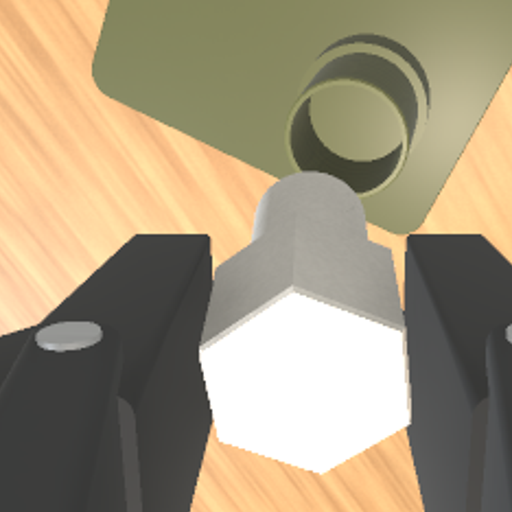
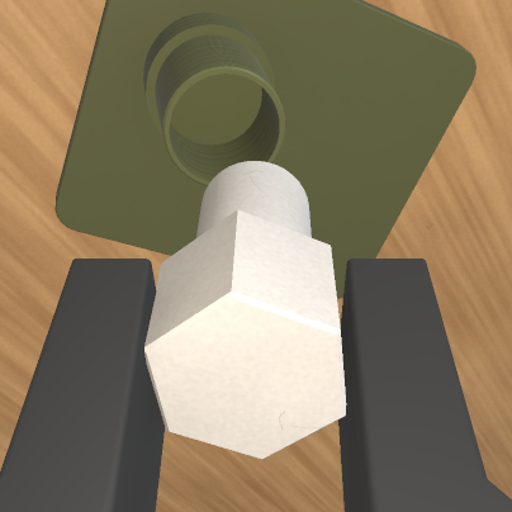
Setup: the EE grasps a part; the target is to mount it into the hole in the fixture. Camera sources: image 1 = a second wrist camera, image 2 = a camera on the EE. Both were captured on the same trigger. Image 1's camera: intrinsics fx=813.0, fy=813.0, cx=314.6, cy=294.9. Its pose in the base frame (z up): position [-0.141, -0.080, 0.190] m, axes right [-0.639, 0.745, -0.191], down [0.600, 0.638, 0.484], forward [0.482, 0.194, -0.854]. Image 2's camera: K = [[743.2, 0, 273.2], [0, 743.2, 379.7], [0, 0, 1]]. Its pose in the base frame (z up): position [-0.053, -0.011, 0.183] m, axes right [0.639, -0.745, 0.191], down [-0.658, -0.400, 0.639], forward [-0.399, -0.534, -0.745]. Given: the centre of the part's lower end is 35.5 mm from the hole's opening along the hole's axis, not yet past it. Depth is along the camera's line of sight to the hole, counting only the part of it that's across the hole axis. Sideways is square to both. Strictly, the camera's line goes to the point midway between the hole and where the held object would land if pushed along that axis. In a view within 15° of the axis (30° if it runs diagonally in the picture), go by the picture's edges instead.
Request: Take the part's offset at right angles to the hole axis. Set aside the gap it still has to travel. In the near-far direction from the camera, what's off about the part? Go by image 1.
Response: It's too far from the camera.
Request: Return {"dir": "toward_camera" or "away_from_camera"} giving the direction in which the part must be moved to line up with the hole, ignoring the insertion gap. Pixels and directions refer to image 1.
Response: {"dir": "toward_camera"}
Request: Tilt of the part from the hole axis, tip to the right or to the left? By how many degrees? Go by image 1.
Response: Left, 10 degrees
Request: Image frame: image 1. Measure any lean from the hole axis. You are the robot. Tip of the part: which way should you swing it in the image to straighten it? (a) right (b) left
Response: a
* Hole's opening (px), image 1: (345, 141)
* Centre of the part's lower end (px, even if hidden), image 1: (310, 219)
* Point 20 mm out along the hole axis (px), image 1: (327, 178)
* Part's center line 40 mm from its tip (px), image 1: (308, 360)
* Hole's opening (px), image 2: (225, 131)
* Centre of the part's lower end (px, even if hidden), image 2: (255, 207)
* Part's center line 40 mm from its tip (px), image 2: (249, 356)
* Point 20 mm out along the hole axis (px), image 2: (240, 173)
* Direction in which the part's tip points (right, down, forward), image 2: [0.00, -0.64, 0.76]
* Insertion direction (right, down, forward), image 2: [-0.19, -0.64, 0.75]
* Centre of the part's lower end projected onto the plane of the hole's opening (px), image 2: (225, 125)
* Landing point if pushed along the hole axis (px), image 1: (345, 147)
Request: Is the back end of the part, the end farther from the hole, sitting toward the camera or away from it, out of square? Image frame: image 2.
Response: Toward the camera
